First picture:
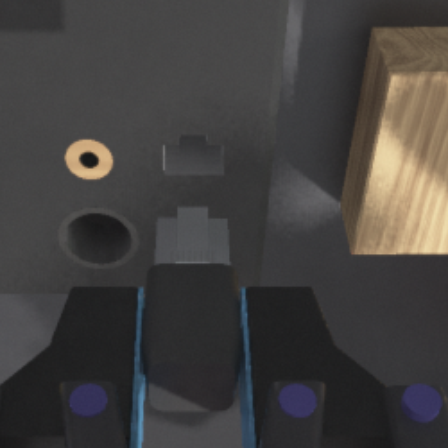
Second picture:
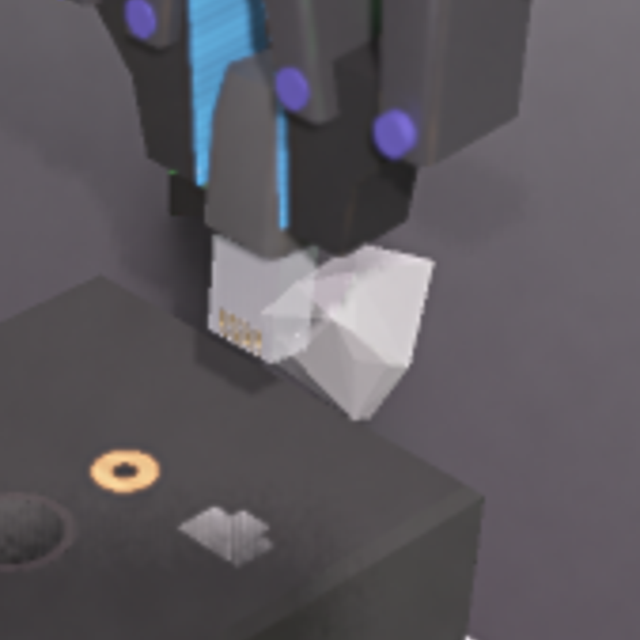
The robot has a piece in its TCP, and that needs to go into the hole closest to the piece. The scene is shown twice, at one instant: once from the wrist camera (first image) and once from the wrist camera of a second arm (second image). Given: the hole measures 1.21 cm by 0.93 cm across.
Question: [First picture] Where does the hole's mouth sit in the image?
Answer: x=193, y=160
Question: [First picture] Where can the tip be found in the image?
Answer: x=192, y=233
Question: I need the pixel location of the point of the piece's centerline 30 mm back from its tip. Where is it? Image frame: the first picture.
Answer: x=191, y=360
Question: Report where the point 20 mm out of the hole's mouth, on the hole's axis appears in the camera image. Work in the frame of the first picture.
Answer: x=193, y=223
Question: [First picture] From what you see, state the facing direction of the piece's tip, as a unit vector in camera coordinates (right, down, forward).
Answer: [0.01, -0.68, 0.73]
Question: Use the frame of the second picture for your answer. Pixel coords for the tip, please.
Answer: x=257, y=339
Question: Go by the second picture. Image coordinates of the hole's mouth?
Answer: x=226, y=536
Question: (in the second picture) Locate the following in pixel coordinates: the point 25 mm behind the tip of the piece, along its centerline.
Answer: x=274, y=154
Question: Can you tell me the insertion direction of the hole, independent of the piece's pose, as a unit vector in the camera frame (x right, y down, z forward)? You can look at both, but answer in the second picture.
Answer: [0.03, 0.71, 0.71]
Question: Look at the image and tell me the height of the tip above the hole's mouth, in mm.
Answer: 28.7 mm
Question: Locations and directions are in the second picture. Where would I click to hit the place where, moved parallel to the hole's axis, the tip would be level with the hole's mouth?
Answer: x=251, y=520
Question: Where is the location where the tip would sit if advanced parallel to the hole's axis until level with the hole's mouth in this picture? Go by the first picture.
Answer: x=192, y=138
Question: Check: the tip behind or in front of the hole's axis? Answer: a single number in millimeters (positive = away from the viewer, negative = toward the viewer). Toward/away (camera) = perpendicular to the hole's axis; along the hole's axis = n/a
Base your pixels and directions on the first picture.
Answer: -5.1
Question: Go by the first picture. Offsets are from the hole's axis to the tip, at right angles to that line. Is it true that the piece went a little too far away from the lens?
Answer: No
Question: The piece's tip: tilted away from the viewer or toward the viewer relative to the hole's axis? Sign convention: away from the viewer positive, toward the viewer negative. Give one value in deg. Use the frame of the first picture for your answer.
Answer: 4.6
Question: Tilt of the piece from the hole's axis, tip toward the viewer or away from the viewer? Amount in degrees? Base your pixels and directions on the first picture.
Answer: Away, 4.6°
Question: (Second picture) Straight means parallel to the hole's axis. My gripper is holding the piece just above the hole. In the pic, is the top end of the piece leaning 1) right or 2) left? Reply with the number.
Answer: 1
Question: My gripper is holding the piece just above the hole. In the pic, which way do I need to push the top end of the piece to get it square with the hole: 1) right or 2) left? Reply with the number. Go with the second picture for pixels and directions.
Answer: 2
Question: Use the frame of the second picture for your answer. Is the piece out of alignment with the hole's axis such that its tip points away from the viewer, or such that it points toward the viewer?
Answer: Toward
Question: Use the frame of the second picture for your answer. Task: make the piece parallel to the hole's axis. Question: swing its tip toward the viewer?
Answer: No
